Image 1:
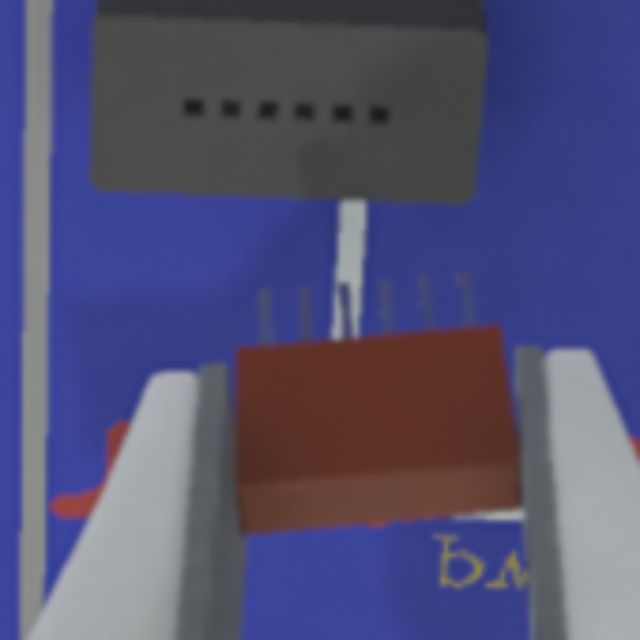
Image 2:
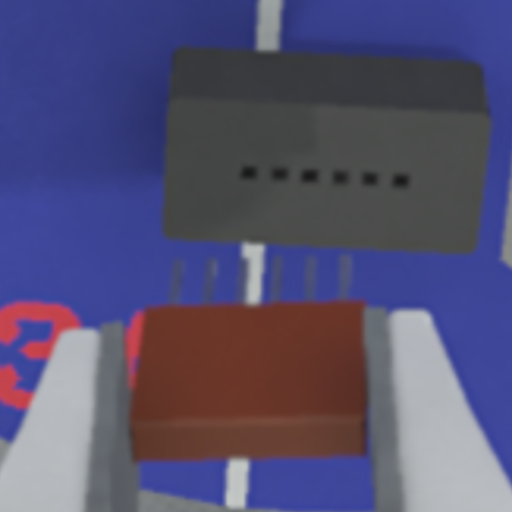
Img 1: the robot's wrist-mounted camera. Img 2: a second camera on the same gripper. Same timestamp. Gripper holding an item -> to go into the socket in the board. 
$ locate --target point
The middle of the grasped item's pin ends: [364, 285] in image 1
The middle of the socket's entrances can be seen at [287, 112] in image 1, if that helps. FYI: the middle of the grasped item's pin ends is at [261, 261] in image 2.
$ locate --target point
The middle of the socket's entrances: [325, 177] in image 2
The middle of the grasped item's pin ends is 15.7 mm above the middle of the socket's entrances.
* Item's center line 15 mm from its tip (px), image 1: [376, 438]
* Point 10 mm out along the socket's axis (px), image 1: [284, 195]
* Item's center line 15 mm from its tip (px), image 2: [251, 388]
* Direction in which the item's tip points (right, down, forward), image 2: [0.03, -0.39, 0.92]
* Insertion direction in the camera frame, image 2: [-0.01, -0.39, 0.92]
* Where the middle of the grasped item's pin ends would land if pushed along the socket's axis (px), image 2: [262, 146]
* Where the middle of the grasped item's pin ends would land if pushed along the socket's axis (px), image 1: [362, 148]

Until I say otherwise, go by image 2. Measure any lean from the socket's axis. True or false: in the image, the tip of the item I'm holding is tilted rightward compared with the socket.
True

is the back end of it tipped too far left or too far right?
left

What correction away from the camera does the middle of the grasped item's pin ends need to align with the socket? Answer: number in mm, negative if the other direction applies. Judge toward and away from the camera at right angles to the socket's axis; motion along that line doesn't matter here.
3.1

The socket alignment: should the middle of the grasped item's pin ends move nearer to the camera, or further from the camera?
Further

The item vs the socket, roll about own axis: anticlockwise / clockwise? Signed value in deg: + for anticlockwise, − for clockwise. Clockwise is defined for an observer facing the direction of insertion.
6.8

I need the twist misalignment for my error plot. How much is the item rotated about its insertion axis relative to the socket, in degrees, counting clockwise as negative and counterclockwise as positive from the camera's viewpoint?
6.8°

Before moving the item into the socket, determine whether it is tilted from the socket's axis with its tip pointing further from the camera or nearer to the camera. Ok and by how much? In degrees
0.0°

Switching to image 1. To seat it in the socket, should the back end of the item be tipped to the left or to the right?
left
